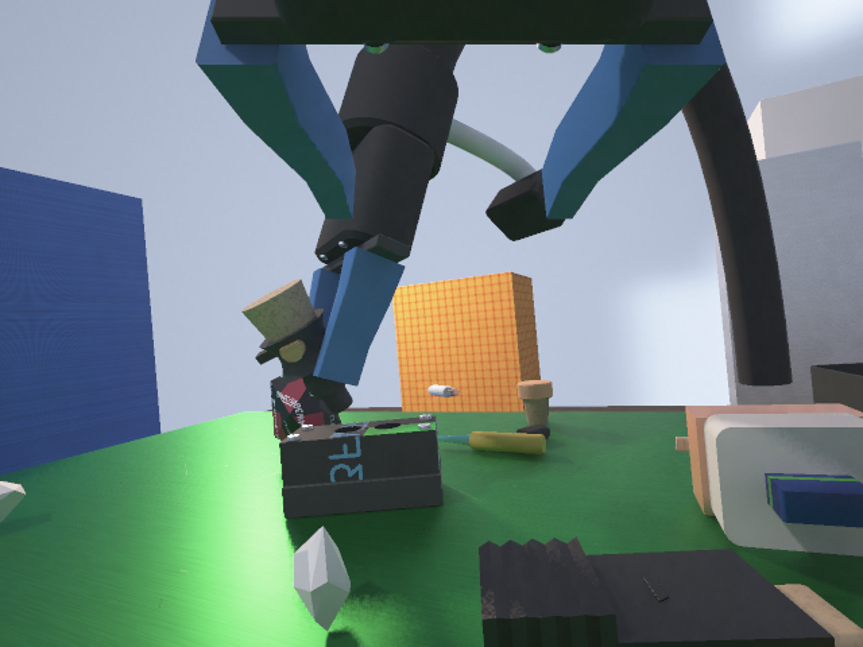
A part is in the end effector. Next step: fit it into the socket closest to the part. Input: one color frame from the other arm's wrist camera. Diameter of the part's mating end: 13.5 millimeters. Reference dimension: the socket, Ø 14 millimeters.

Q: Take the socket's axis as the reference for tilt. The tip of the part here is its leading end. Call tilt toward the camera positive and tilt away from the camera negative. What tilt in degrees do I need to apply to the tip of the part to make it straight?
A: +15°
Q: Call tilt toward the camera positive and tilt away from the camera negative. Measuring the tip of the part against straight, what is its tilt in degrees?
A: -15°
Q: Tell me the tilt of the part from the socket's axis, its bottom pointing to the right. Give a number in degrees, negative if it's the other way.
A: +25
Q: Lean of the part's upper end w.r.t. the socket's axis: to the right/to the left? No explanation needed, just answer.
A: left
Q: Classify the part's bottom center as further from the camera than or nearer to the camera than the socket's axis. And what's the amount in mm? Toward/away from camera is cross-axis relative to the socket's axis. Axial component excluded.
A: Unclear from this view: probably between 2.0 mm nearer and 13.0 mm further. A closer look or another angle would help.
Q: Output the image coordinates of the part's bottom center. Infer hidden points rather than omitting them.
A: (342, 406)
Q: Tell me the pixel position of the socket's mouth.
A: (348, 429)
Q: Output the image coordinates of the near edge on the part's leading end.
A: (343, 410)
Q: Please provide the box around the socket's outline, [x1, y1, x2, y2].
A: [334, 426, 361, 432]
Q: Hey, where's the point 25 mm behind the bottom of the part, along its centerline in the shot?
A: (318, 368)
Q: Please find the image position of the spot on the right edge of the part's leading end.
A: (352, 400)
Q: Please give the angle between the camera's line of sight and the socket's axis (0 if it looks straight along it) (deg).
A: 78°
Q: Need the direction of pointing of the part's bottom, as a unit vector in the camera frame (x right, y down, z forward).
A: [0.44, 0.85, 0.30]
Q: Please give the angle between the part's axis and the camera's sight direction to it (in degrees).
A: 69°
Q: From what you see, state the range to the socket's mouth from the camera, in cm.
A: 24.4 cm
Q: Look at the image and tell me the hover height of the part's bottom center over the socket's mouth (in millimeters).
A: 11.2 mm
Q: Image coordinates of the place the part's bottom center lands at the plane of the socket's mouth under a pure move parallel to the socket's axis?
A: (344, 427)
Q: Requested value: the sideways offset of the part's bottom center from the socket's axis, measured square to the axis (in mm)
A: 6.8 mm
